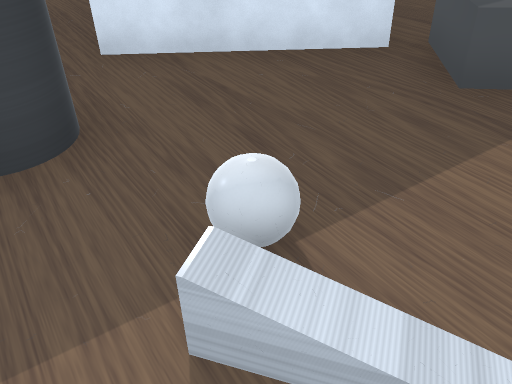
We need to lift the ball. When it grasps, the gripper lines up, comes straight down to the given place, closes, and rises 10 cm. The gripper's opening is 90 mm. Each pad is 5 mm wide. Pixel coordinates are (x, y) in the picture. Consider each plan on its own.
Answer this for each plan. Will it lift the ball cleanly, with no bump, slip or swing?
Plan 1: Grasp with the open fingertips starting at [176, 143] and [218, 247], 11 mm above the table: No.
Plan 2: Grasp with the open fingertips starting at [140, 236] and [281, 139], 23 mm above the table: No.
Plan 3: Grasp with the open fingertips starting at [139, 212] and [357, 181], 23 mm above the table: Yes.
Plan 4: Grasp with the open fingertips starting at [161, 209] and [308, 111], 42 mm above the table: No.
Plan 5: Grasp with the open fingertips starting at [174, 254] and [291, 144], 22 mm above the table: Yes.
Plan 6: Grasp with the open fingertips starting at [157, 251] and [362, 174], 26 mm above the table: No.
